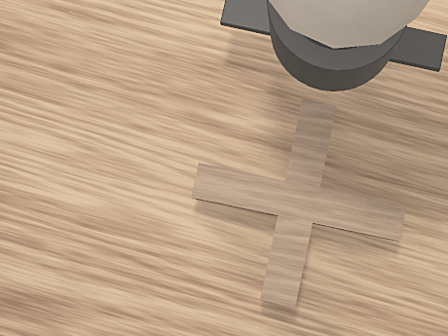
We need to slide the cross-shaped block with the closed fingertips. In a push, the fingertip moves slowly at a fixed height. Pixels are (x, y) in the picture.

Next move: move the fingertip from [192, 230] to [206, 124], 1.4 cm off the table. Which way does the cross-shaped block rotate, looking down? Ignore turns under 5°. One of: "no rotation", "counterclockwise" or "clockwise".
clockwise
